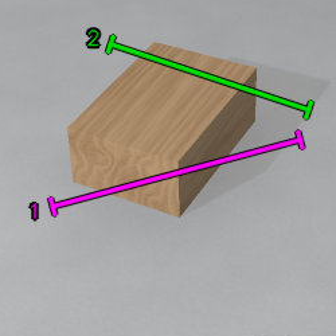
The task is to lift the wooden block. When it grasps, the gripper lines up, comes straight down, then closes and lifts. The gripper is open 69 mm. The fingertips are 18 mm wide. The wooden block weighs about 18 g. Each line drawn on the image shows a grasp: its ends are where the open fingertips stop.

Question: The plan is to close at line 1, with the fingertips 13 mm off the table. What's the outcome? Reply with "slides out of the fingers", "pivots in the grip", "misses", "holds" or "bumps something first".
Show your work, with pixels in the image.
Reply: Open fingertips: (52, 206) and (300, 139)
Way in: clear.
The fingers overlap it by 6 mm from their tips.
They meet a corner or a slope.
That's too steep for friction to hold.
Answer: slides out of the fingers
